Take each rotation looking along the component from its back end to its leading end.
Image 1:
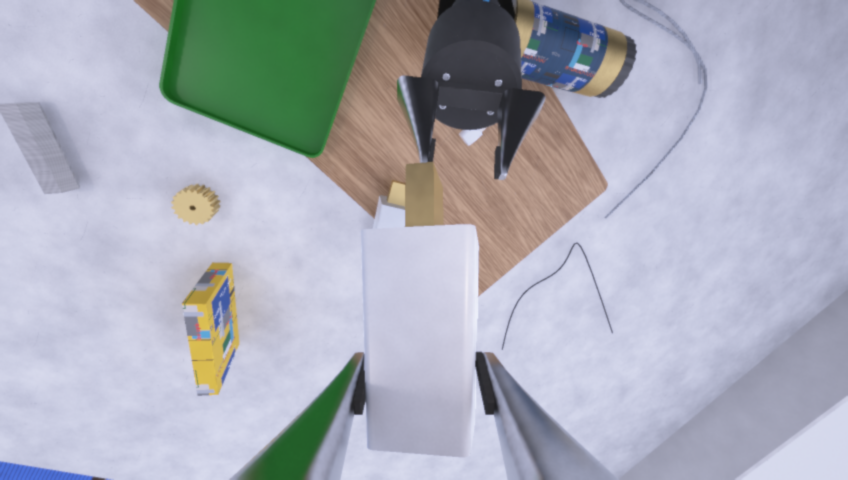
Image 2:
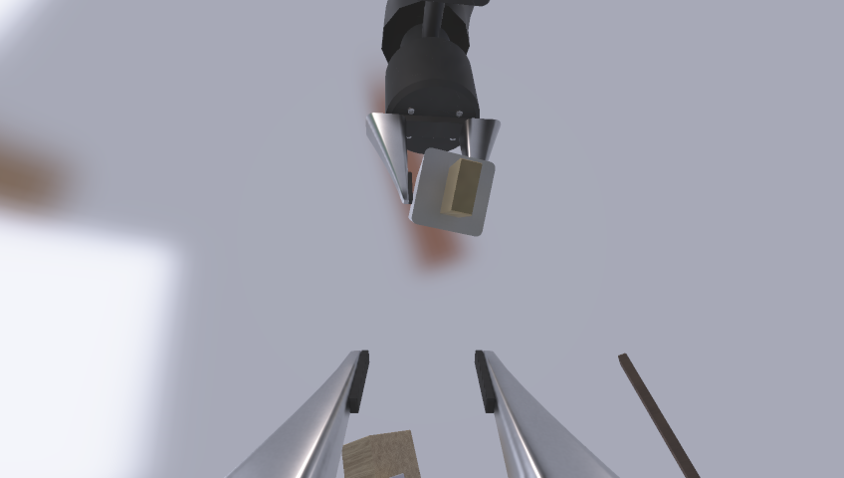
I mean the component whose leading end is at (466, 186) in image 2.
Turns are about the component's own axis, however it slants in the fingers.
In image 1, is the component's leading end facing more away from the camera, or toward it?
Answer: away

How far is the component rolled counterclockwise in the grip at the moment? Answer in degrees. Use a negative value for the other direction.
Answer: 11
